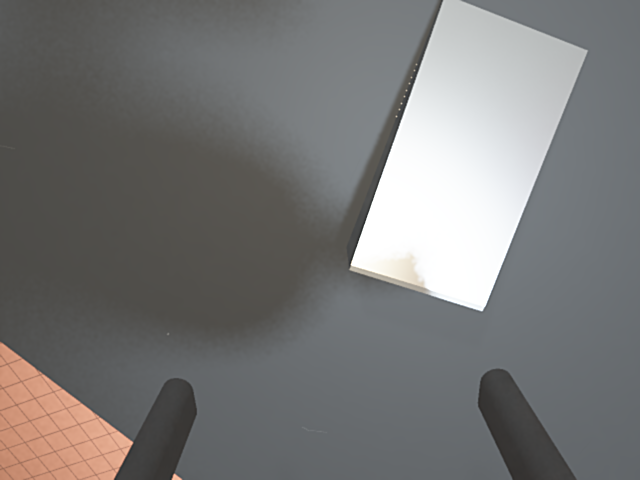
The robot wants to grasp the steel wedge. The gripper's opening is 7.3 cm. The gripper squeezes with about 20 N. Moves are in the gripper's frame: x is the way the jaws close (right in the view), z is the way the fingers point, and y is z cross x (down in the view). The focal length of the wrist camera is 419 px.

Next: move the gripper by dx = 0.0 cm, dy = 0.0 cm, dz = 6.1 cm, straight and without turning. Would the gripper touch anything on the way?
Yes
